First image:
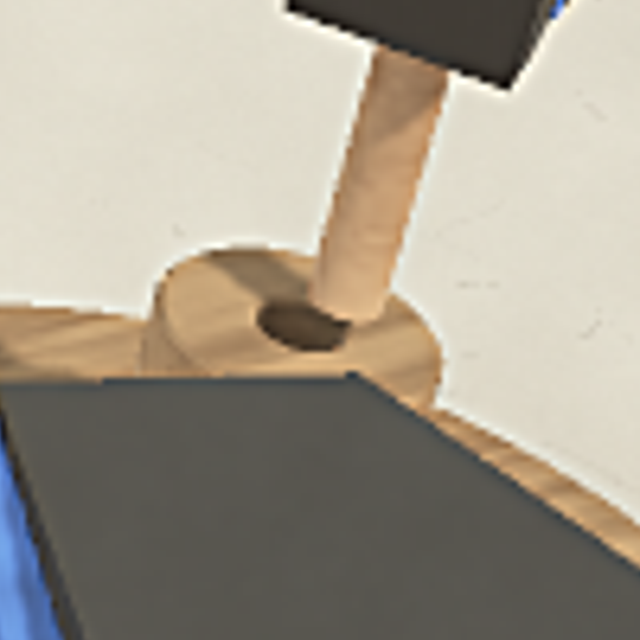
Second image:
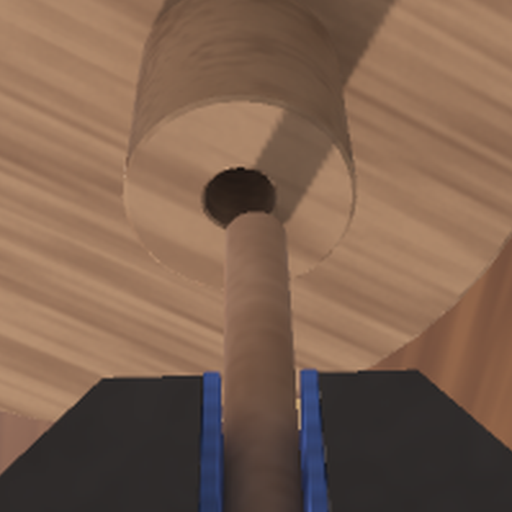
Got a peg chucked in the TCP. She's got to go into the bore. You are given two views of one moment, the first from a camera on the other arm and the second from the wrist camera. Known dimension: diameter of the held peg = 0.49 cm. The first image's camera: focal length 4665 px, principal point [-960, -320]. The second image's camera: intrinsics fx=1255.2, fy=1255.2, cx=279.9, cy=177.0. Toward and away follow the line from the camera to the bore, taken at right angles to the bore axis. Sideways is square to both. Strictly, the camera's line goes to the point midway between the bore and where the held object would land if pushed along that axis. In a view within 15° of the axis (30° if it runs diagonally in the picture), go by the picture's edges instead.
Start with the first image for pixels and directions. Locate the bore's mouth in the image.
[299, 324]
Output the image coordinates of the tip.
[344, 300]
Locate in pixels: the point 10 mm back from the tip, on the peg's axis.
[381, 170]
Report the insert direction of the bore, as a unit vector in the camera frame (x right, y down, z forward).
[-0.11, 0.89, 0.45]
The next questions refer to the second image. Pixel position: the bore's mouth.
[240, 199]
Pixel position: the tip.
[255, 237]
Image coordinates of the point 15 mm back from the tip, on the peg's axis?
[259, 363]
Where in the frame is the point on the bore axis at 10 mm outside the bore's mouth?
[240, 276]
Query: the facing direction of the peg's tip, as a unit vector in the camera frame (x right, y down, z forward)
[-0.03, -0.54, 0.84]
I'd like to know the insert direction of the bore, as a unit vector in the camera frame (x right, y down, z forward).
[-0.03, -0.54, 0.84]
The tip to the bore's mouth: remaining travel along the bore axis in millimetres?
2 mm
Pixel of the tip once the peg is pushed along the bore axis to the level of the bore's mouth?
[255, 221]
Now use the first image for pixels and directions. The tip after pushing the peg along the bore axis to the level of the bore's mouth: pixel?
[336, 328]
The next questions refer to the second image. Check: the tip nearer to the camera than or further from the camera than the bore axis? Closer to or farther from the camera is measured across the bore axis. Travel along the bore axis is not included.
further
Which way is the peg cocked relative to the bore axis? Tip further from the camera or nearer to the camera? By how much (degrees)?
0 deg
